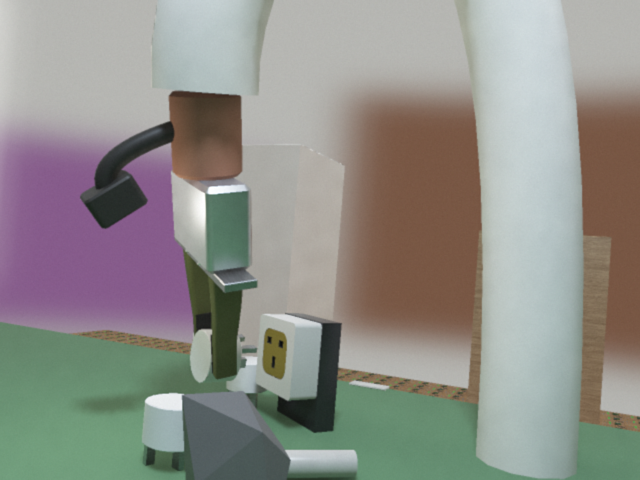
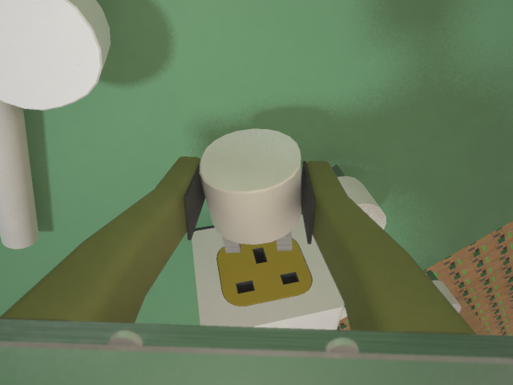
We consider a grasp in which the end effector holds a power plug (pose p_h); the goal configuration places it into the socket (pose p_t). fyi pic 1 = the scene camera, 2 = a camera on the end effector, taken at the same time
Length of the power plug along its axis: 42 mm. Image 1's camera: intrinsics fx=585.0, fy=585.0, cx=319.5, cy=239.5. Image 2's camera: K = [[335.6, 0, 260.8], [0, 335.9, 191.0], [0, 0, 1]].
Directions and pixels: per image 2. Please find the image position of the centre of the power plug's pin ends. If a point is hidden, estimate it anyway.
(259,232)
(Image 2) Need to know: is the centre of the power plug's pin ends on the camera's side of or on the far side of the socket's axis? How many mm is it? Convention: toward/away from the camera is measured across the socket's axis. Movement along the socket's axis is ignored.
0 mm
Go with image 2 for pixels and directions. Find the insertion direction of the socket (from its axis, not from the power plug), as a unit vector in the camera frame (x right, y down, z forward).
[-0.01, 0.77, 0.64]
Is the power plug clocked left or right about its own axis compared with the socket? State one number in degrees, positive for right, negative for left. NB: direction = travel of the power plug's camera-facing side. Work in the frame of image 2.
-14
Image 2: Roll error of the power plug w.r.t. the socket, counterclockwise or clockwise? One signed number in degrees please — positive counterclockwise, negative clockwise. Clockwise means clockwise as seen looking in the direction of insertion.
-14
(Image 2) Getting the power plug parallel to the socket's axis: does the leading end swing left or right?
Left
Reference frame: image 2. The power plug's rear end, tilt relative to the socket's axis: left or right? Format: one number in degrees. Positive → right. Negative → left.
-5
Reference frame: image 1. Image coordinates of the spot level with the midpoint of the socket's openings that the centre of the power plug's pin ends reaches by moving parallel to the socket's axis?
(275,353)
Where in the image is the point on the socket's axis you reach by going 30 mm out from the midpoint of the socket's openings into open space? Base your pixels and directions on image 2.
(263,224)
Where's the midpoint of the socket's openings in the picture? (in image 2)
(263,266)
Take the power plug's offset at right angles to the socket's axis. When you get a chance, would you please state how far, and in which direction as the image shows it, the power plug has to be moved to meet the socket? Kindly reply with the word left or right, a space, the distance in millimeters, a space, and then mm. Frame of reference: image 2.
right 2 mm
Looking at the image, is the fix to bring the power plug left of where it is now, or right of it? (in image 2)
The fix is to bring it right.
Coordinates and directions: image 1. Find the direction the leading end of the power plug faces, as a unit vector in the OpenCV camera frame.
[0.81, 0.07, 0.58]
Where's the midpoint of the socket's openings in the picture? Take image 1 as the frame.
(274,353)
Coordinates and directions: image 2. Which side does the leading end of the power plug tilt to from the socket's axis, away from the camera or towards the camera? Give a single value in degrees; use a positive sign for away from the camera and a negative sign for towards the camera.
1
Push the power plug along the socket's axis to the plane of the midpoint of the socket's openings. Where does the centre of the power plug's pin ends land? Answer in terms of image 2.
(259,267)
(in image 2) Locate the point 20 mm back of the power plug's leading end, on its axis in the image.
(255,199)
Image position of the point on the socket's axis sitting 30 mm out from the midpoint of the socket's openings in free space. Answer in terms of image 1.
(241,353)
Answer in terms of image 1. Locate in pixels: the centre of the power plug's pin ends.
(247,354)
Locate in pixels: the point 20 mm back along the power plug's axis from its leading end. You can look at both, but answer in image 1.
(225,355)
